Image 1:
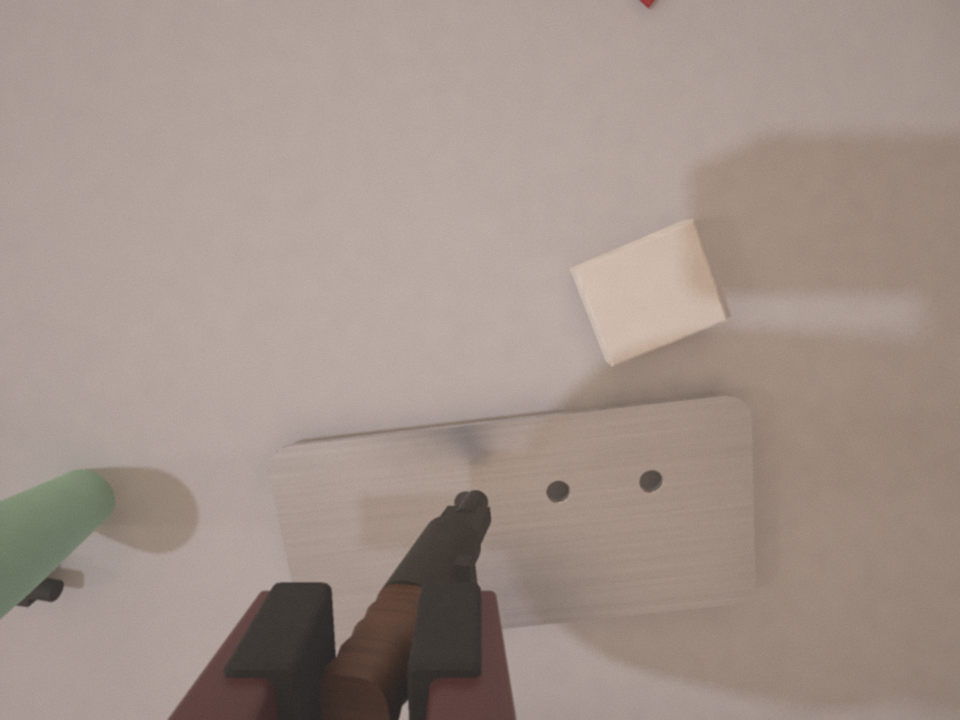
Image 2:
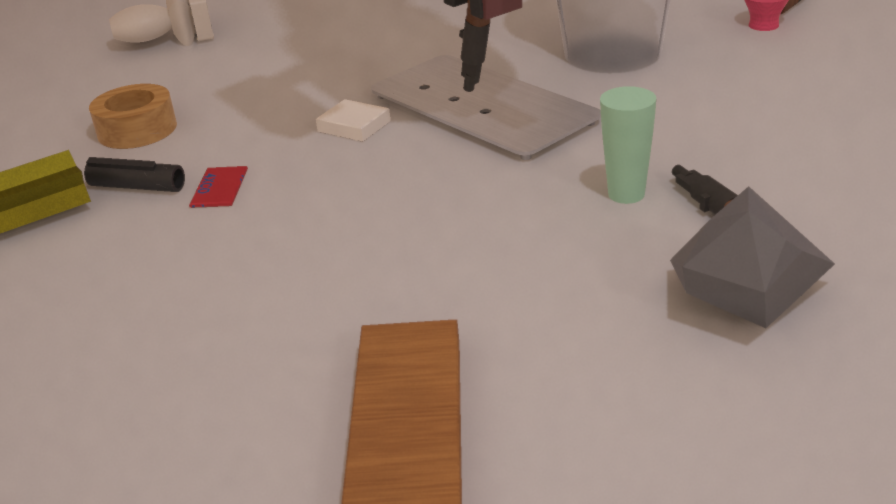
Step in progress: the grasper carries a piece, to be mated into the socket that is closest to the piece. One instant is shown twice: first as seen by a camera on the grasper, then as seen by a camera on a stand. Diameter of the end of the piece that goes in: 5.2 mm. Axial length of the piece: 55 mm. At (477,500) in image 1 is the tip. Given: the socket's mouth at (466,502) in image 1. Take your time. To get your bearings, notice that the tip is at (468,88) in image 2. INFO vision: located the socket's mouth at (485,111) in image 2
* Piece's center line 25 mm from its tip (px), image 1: (437,567)
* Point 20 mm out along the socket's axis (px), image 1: (463,547)
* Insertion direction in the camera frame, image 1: [0.00, -0.21, 0.98]
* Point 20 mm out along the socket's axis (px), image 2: (482,71)
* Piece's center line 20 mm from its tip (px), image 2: (473,52)
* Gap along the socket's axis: 12.8 mm
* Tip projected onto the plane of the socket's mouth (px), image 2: (470,113)
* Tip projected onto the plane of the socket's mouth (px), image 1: (477,475)
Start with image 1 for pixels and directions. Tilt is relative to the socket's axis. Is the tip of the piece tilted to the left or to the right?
The tip is tilted to the right.
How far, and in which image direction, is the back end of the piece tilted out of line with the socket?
15° to the left
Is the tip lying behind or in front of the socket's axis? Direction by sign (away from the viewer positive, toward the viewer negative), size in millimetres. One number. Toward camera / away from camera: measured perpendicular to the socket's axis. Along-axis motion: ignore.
-6.8
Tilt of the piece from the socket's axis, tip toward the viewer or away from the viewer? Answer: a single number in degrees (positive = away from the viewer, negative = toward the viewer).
-2
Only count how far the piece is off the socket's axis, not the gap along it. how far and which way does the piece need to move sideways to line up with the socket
2.4 mm left
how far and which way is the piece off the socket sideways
2.4 mm right
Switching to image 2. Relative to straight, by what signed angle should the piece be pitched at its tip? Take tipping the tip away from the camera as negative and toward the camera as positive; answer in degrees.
+12°
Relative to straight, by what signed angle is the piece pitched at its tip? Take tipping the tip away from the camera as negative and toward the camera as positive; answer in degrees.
-12°
